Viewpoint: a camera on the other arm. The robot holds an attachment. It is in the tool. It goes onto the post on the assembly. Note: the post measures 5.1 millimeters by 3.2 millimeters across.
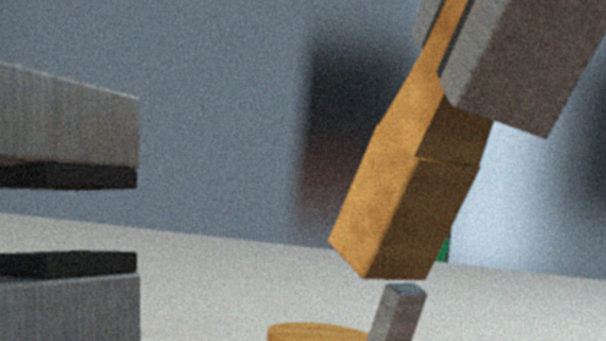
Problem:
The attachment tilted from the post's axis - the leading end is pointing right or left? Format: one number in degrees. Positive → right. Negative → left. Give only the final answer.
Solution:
-6

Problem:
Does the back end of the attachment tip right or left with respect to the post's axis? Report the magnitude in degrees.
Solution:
right, 6 deg

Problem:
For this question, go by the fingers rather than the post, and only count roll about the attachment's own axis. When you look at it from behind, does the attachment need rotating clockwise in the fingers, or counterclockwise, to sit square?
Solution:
clockwise

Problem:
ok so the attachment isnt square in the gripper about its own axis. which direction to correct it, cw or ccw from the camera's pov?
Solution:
cw

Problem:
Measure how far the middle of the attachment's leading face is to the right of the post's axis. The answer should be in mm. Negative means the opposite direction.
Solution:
-4.9

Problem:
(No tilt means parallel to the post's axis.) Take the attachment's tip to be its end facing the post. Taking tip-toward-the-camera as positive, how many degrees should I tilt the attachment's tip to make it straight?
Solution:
4 degrees

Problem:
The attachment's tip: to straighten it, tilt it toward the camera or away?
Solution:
Toward, by 4°.

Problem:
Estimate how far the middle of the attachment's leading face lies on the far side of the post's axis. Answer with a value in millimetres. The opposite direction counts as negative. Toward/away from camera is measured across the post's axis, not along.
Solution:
-4.0

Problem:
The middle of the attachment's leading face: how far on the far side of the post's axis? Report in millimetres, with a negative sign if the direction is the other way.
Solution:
-4.0

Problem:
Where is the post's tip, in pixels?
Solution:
(407, 286)

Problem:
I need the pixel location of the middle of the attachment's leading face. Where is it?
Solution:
(376, 261)

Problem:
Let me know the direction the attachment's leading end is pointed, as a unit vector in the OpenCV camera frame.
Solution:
[-0.35, 0.85, 0.40]

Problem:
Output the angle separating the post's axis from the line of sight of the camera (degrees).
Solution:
69 deg

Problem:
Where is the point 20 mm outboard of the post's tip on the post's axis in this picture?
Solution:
(454, 146)

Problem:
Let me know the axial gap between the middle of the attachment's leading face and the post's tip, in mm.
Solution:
3.5 mm

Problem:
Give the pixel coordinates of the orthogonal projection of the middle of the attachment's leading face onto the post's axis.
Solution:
(415, 263)

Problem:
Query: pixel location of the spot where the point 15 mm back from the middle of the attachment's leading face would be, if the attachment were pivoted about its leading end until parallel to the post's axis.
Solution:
(411, 152)

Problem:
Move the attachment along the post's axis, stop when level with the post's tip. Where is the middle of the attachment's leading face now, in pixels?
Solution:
(368, 285)
